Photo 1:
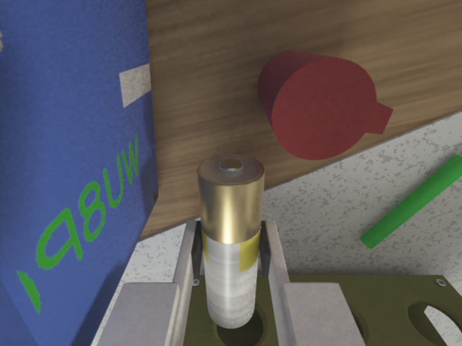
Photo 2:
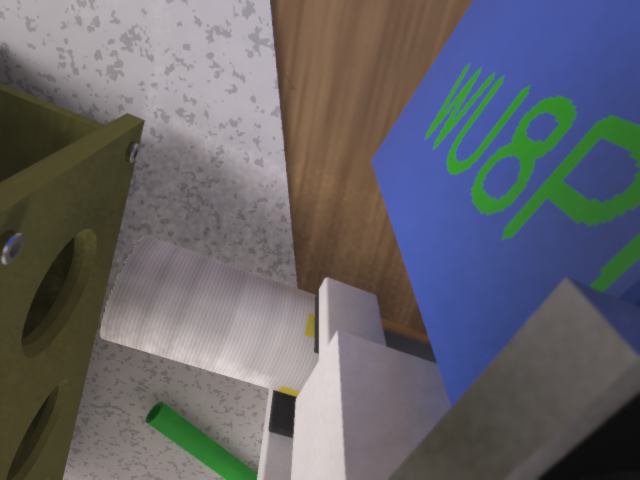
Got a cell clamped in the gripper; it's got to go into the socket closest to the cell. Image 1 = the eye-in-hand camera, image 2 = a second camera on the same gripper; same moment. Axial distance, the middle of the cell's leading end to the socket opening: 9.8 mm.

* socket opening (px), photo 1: (240, 321)
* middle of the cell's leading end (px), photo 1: (230, 304)
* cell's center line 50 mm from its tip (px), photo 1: (230, 217)
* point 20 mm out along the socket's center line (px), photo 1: (240, 294)
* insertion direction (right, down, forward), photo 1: [0.00, 0.87, 0.49]
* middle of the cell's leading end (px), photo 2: (124, 285)
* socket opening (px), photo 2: (63, 291)
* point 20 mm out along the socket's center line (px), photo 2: (168, 324)
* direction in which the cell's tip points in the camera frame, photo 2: [-0.92, -0.35, -0.20]
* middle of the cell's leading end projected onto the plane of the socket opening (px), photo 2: (72, 268)
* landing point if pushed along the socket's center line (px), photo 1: (231, 317)
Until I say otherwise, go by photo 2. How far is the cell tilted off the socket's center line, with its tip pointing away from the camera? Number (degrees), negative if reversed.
0
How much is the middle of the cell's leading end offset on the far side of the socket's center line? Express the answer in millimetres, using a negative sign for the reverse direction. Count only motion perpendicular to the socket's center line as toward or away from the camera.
-1
